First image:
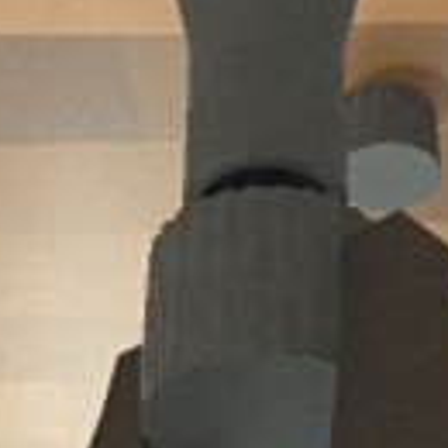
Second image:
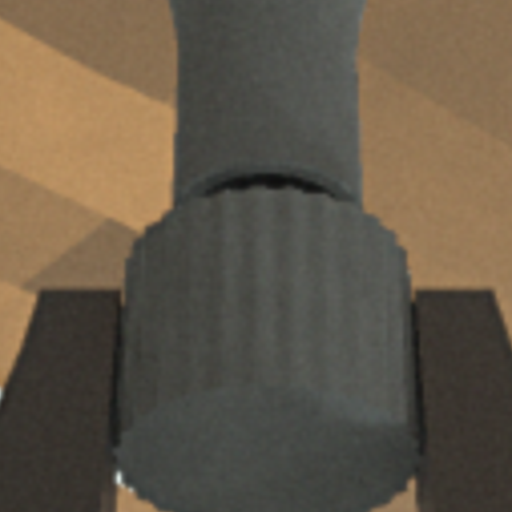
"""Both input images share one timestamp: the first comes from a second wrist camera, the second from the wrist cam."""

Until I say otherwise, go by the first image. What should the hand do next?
It's lined up and straight, so guide it straight on.
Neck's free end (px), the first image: (265, 209)
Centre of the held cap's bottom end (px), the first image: (271, 262)
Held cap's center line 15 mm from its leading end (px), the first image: (270, 393)
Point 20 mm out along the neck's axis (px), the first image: (265, 380)
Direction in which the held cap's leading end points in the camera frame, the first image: [0.00, -0.79, 0.61]
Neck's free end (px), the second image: (267, 222)
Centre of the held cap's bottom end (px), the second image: (267, 274)
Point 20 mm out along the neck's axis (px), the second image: (267, 420)
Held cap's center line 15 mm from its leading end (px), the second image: (267, 428)
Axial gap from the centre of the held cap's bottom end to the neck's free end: 6.1 mm
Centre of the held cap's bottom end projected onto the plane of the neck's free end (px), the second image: (267, 217)
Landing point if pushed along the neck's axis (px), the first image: (271, 213)
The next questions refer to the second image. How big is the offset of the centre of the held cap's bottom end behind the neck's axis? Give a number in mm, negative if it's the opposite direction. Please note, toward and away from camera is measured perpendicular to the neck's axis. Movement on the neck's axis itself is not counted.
-0.8
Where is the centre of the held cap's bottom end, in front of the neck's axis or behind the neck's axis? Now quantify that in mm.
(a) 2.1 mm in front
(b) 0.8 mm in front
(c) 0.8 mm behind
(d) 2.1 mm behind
b
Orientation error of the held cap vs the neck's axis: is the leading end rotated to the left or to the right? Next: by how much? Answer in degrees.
0°
